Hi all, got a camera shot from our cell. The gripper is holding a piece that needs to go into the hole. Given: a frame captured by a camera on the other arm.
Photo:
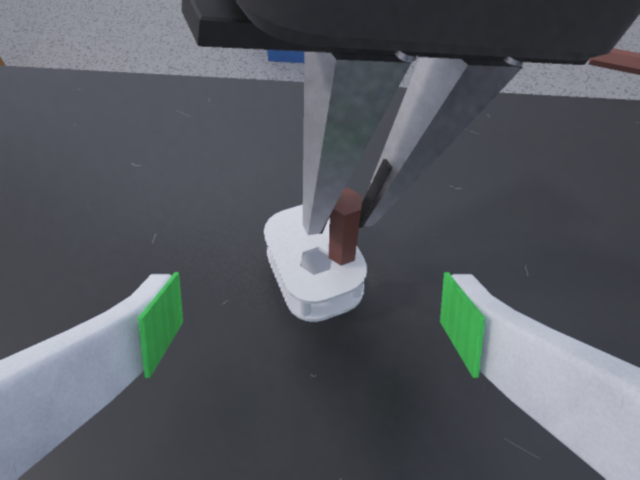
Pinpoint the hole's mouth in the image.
(316, 260)
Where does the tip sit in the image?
(342, 252)
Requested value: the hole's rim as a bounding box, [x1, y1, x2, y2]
[300, 247, 332, 274]
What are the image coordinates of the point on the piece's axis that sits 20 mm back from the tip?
(344, 224)
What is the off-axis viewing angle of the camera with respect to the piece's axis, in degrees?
32
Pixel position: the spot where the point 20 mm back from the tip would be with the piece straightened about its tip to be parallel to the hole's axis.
(344, 221)
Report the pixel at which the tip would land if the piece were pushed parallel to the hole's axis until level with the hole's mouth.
(342, 254)
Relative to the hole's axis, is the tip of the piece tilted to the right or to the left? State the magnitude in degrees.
0 degrees
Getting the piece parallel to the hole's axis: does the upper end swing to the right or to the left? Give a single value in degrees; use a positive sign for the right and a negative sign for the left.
0
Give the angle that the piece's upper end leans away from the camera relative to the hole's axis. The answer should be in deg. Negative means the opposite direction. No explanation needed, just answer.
-4
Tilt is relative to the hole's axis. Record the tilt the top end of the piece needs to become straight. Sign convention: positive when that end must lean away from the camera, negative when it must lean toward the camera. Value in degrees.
4°
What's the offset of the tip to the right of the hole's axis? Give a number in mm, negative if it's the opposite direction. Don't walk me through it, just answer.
10.4
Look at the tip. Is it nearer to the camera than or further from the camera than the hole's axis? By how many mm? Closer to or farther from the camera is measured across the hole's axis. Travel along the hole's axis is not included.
3.4 mm further
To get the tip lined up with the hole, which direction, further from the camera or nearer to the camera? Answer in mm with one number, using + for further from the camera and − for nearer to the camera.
-3.4
